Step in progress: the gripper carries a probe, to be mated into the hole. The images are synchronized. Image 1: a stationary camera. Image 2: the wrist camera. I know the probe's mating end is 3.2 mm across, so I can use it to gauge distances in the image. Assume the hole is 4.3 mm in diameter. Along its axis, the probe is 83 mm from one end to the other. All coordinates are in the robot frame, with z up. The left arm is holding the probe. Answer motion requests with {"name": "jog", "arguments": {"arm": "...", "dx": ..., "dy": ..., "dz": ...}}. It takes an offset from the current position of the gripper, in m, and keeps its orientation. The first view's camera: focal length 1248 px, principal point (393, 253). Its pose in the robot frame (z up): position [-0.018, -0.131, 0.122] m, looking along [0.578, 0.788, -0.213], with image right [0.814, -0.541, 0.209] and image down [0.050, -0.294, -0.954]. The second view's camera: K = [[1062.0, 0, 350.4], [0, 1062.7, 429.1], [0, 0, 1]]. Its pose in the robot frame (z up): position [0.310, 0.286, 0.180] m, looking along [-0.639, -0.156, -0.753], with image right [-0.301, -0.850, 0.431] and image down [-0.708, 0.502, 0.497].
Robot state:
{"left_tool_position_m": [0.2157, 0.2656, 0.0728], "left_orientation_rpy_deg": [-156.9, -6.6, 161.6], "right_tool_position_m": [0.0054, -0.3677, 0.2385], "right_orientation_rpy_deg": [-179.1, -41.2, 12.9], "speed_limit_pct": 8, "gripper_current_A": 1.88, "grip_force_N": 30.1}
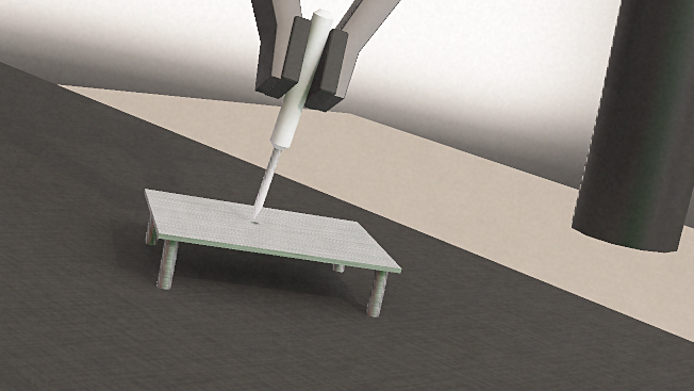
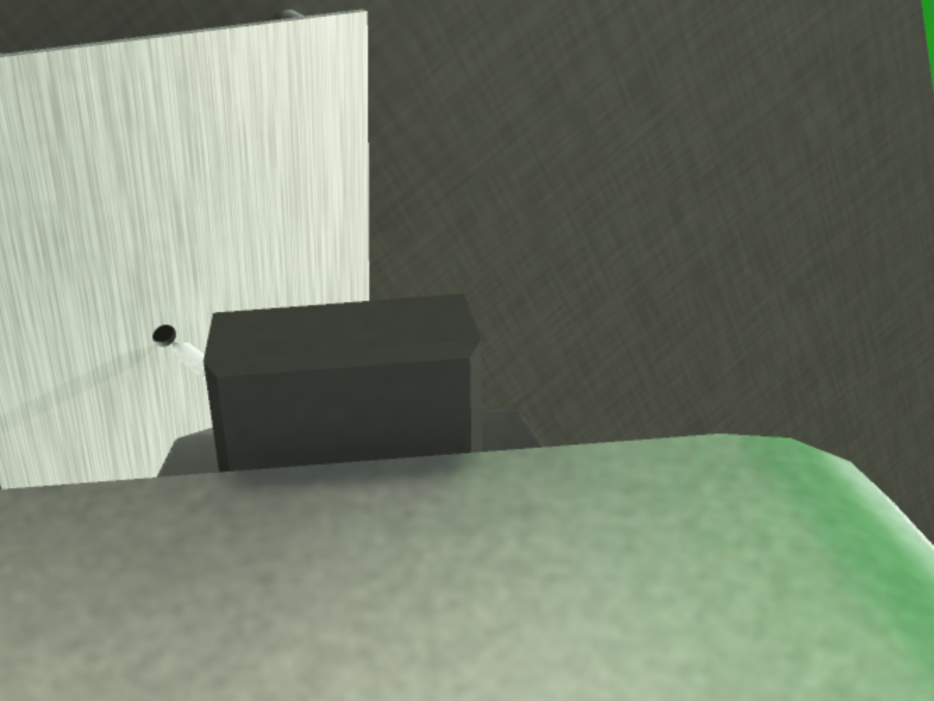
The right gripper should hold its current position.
{"name": "jog", "arguments": {"arm": "right", "dx": 0.0000, "dy": 0.0000, "dz": 0.0000}}
